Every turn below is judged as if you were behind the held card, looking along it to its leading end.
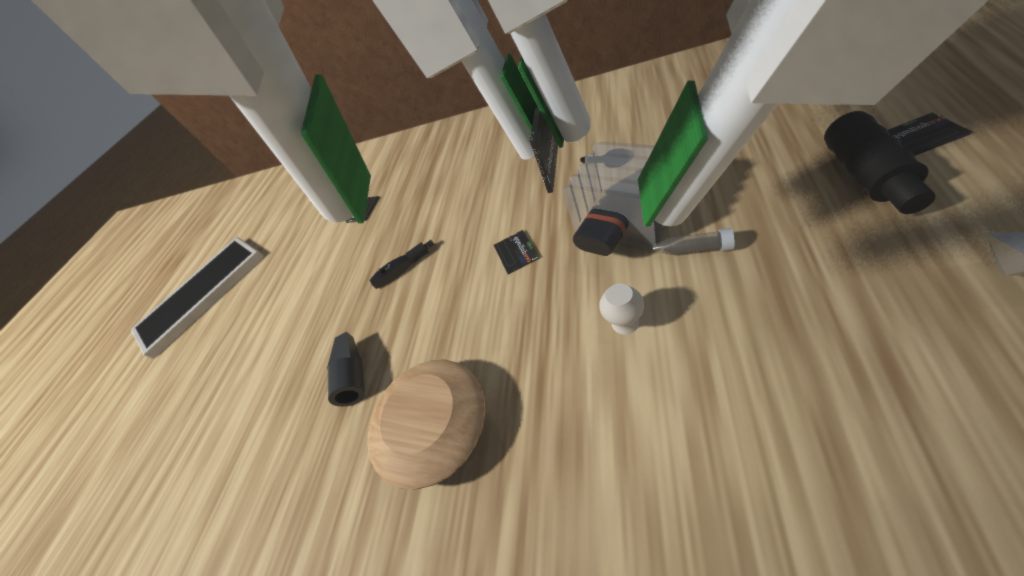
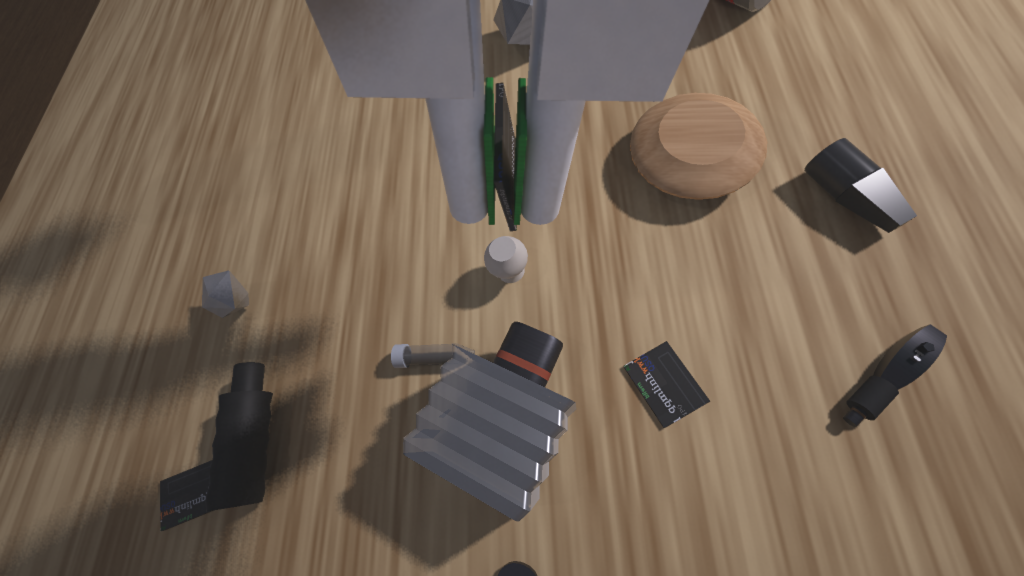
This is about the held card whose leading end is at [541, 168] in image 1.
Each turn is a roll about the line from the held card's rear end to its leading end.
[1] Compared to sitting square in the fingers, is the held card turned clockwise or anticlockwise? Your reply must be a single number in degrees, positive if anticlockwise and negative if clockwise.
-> 10
